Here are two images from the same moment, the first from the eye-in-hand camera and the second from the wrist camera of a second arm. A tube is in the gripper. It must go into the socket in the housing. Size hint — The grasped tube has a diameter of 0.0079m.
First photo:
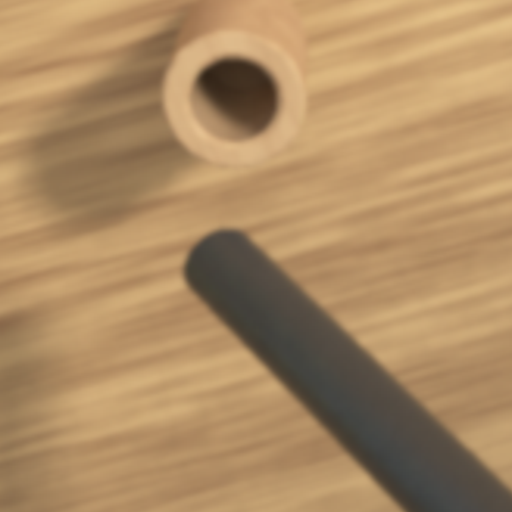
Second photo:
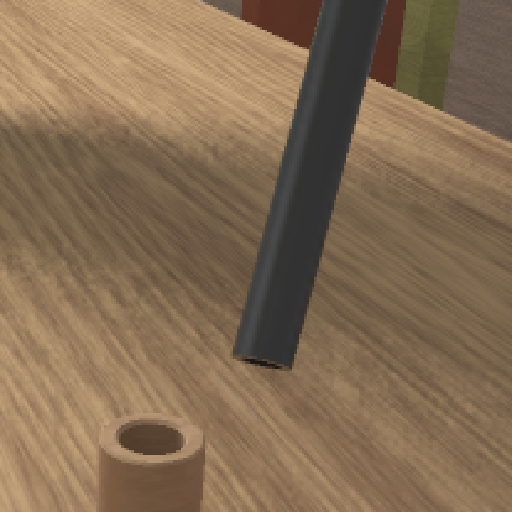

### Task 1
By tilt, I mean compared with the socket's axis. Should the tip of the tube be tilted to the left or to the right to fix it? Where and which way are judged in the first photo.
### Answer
The tip should be tilted to the right.
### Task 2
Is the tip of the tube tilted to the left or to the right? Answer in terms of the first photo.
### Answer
The tip is tilted to the left.
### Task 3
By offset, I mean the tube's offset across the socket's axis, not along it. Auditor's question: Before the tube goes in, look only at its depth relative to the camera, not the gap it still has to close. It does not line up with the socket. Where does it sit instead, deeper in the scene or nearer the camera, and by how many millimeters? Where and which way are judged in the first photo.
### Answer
Deeper in the scene, 13.3 mm
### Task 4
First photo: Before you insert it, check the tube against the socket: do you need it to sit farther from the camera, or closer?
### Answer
Closer
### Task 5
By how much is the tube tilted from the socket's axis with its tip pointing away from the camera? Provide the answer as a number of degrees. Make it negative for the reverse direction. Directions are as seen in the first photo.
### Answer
-10
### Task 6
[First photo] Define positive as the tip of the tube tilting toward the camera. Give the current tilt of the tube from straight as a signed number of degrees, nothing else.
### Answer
10
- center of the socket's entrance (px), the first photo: [233, 101]
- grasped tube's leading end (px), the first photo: [218, 262]
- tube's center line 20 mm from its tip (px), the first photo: [325, 368]
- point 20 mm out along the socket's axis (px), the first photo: [224, 154]
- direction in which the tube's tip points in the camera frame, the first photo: [-0.60, -0.51, 0.62]
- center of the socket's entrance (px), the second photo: [152, 436]
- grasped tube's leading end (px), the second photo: [261, 363]
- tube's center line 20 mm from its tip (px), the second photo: [300, 212]
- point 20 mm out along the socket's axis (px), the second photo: [158, 300]
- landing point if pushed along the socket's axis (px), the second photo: [253, 442]
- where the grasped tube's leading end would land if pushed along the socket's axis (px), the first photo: [224, 225]
